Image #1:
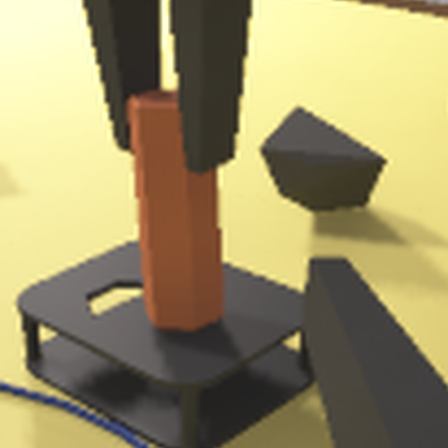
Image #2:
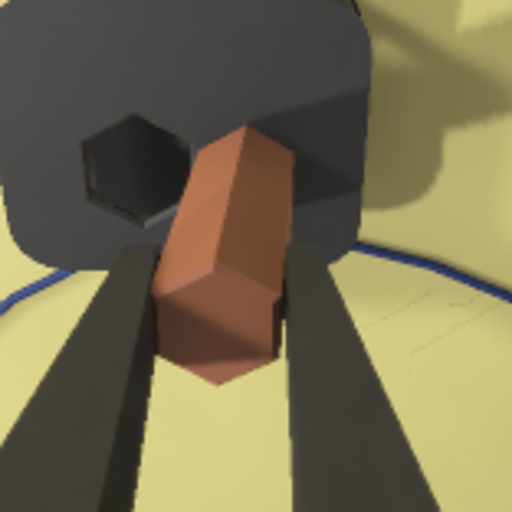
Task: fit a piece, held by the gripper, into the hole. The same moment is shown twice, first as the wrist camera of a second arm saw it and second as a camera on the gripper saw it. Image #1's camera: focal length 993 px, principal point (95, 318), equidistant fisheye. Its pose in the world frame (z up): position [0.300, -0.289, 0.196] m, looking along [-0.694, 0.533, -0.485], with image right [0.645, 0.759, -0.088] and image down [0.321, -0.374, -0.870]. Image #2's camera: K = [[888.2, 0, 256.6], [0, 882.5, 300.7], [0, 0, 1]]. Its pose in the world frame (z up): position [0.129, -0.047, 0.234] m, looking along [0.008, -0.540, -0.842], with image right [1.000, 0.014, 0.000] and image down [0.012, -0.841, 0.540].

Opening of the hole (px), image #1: (128, 299)
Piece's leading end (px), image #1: (185, 316)
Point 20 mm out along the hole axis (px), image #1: (123, 237)
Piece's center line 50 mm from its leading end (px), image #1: (172, 141)
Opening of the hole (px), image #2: (139, 172)
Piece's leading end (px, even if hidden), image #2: (246, 175)
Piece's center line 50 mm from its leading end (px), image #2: (223, 289)
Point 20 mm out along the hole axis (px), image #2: (128, 215)
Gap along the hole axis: 2.2 mm
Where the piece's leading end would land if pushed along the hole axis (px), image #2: (247, 170)
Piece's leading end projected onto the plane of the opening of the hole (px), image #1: (185, 323)

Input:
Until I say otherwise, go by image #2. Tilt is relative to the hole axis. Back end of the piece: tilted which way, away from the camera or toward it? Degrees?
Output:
Toward the camera, 2°

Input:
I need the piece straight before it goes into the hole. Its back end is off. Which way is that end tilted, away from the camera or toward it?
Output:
Toward the camera.

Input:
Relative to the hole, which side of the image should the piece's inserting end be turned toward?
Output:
Left

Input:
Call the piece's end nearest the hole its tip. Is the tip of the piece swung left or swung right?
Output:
It's swung right.

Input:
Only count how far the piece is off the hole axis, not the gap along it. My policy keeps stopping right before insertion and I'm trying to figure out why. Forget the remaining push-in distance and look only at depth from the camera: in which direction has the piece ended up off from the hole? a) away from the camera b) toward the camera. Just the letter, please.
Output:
b

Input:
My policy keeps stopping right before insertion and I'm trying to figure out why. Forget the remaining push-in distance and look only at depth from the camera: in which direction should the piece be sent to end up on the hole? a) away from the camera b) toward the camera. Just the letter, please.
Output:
a

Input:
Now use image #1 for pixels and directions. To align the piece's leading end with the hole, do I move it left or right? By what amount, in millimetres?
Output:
Left, 15.7 mm

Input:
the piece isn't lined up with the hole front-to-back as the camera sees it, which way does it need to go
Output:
back, away from the camera
